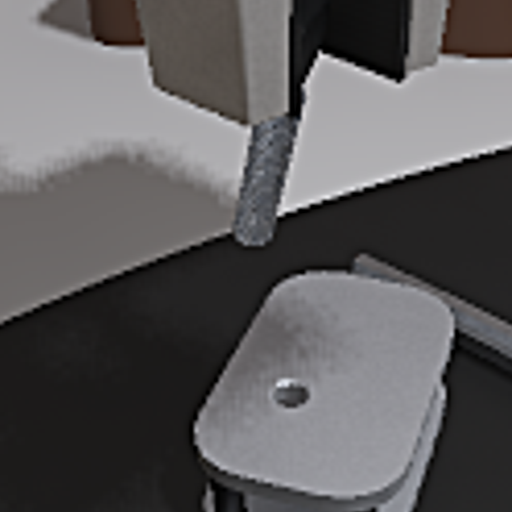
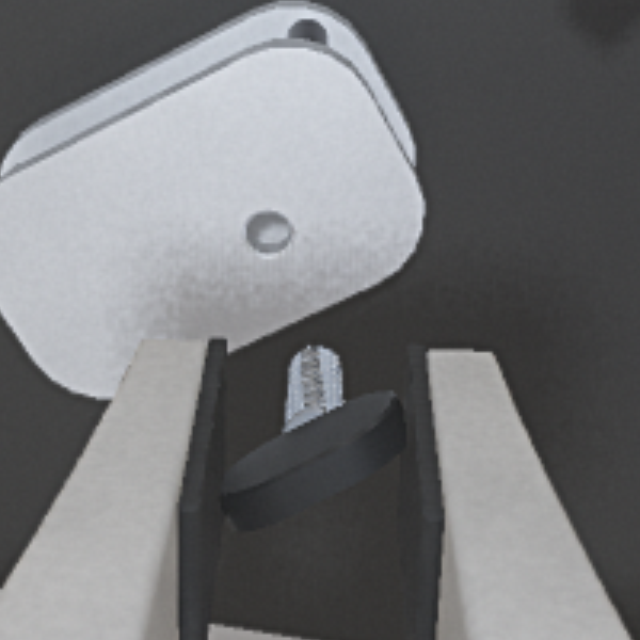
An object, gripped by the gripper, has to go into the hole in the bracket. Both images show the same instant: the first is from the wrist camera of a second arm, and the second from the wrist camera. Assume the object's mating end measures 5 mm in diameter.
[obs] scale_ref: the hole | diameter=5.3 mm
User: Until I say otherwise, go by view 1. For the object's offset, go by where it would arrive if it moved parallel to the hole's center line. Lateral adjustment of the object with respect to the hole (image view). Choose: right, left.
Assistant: Right
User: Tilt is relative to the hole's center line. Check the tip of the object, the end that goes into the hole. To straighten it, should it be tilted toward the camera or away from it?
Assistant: Toward the camera
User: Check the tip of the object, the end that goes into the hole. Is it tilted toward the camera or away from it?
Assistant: Away from it
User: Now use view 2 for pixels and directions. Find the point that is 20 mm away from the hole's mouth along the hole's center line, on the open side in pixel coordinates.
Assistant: (261, 319)
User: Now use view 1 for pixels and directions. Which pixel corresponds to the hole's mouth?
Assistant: (290, 393)
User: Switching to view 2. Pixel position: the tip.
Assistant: (316, 371)
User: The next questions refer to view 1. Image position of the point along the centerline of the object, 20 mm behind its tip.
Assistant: (279, 107)
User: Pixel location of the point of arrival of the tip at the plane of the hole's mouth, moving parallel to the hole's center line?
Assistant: (263, 411)
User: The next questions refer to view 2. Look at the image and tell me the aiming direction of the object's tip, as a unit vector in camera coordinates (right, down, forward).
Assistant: [0.03, -0.06, 1.00]
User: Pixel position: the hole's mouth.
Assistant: (268, 234)
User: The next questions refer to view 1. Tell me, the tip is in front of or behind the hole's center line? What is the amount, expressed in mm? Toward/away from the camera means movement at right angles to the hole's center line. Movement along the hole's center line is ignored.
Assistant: 4 mm in front
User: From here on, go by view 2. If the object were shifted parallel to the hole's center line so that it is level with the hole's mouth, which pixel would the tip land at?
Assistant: (317, 234)
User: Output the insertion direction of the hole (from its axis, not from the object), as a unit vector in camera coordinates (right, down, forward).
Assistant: [0.02, -0.36, 0.93]
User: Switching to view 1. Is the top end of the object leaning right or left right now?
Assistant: Right
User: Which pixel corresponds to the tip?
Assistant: (252, 233)
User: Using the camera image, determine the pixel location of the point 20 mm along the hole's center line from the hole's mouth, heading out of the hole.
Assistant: (287, 282)
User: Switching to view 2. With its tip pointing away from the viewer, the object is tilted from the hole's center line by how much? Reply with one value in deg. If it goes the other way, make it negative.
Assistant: 17
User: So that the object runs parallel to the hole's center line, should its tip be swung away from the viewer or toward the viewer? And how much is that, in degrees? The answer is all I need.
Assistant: 17° toward
